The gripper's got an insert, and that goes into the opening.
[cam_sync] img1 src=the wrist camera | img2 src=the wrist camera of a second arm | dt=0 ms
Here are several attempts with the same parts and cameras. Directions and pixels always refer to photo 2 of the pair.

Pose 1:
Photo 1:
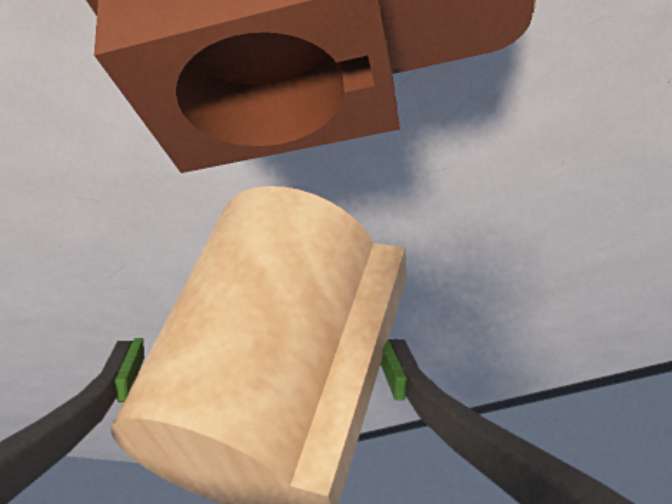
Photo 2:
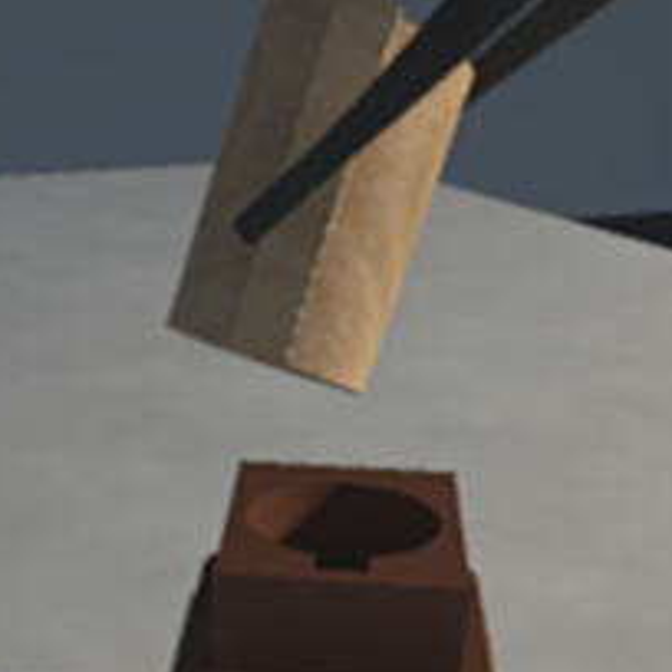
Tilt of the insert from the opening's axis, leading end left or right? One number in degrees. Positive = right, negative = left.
-16

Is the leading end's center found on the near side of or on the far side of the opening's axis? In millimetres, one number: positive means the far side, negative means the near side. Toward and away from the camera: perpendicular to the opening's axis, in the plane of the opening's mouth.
-2.6

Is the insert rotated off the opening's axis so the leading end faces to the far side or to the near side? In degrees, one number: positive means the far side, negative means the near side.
-19

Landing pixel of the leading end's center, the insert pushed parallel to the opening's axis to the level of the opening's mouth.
[257, 518]

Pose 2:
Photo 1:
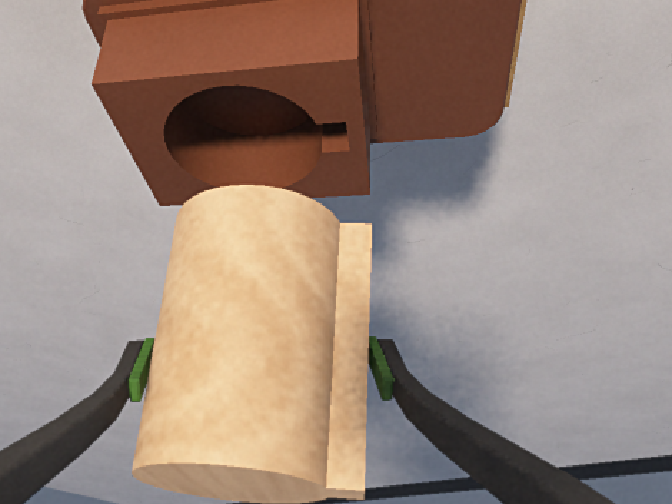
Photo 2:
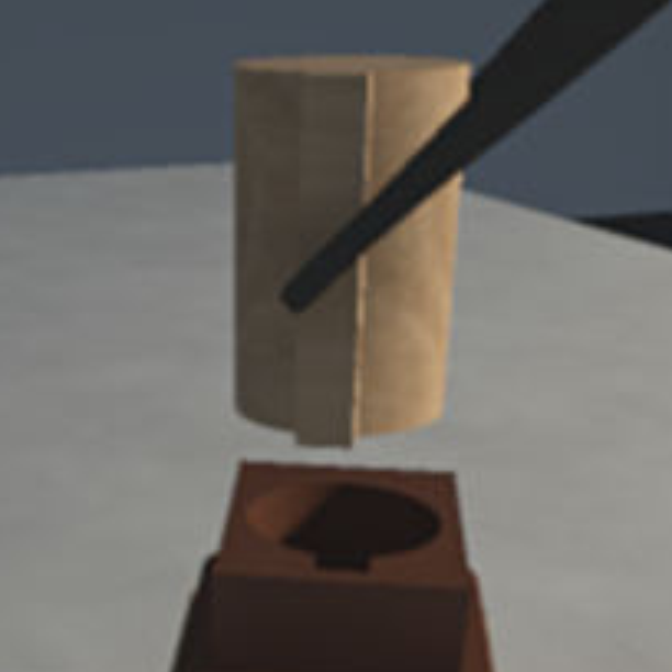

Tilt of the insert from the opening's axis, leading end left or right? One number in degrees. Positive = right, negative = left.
2

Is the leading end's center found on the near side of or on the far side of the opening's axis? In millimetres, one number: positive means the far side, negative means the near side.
-6.0

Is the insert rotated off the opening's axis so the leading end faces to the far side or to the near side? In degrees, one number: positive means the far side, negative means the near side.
-2

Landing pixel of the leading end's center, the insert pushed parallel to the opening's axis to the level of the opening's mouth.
[329, 527]

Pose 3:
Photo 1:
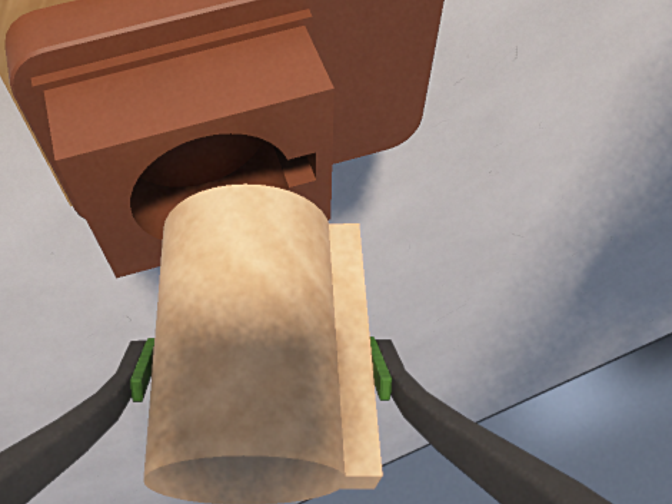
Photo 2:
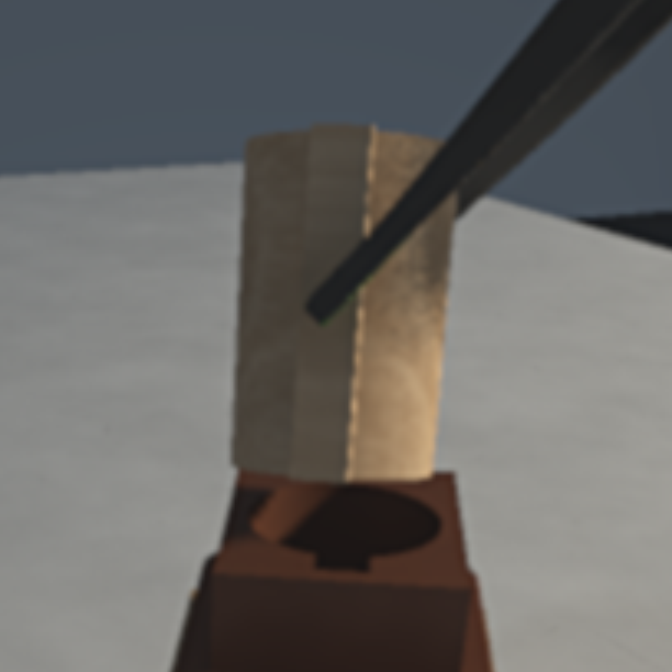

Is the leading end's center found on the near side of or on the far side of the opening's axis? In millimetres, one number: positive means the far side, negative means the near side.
-5.4

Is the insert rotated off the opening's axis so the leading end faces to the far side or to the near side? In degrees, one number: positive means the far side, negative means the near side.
-15

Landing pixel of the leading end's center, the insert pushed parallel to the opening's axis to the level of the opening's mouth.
[326, 526]

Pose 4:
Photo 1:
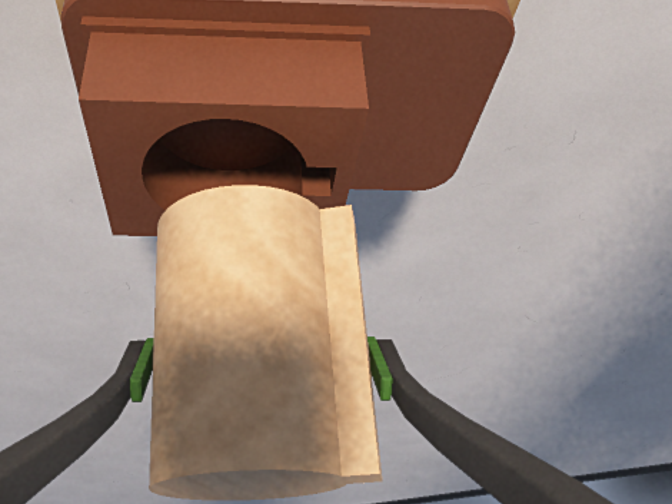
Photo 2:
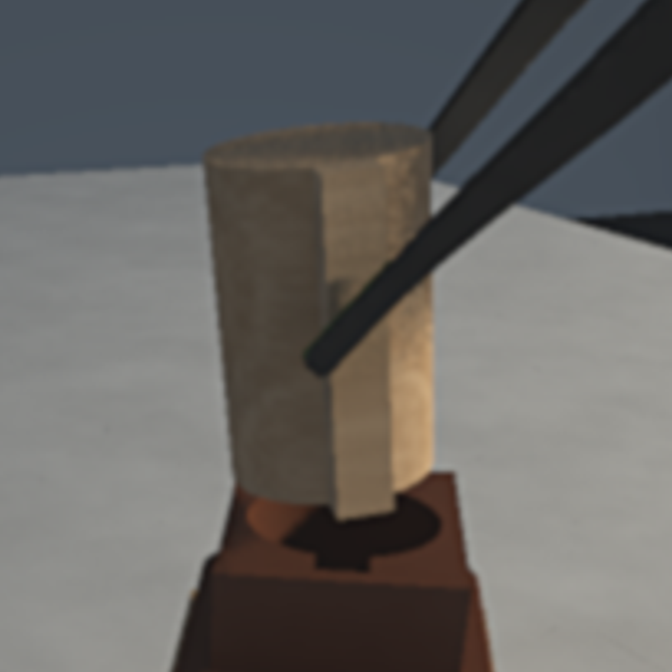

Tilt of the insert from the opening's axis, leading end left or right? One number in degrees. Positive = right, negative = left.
6

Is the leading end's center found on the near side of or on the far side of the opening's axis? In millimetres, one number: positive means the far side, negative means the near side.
-4.5

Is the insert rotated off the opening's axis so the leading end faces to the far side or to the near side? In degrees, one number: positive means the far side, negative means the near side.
2

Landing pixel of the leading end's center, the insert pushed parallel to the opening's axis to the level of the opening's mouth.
[327, 525]

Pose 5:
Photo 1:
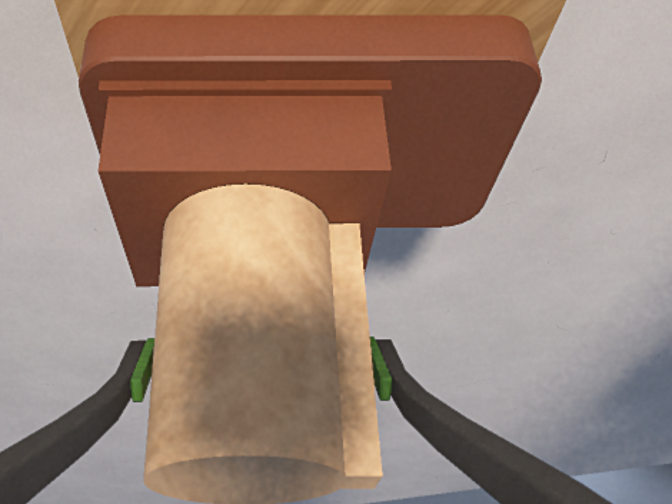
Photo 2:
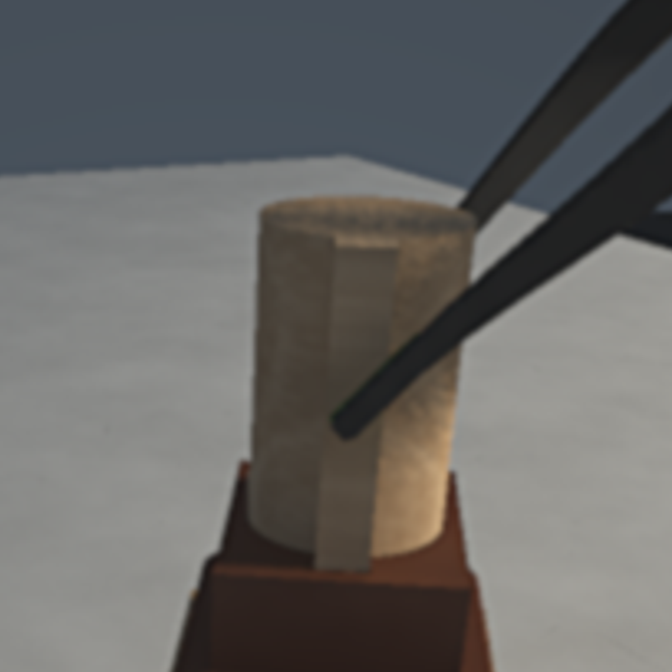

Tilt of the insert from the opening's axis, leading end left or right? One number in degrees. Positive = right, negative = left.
0

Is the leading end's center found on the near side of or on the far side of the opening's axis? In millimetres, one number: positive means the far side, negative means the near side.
0.0

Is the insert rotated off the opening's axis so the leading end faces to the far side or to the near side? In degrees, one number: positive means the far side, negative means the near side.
0

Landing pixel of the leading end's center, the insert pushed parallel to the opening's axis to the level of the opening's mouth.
[344, 517]
